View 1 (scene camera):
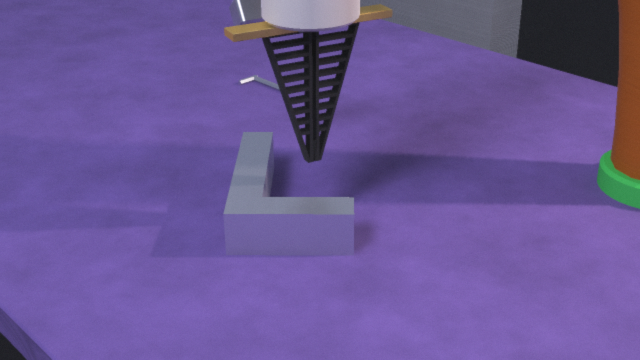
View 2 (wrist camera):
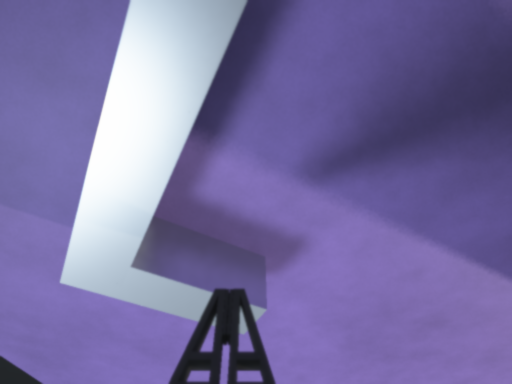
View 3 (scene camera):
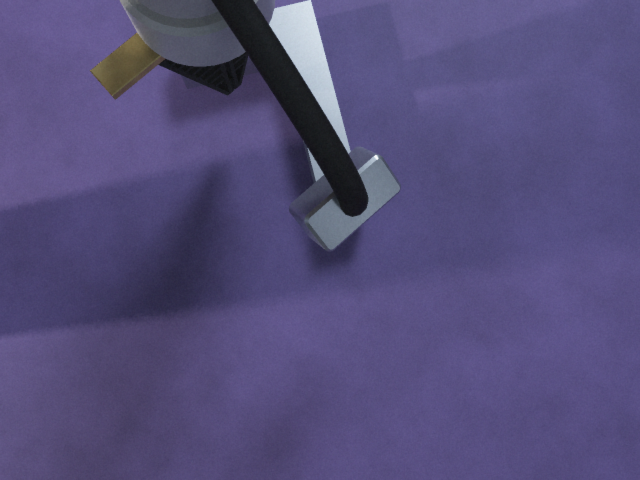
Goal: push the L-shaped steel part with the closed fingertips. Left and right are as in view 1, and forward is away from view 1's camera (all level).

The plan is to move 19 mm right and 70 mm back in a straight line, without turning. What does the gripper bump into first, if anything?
Nothing
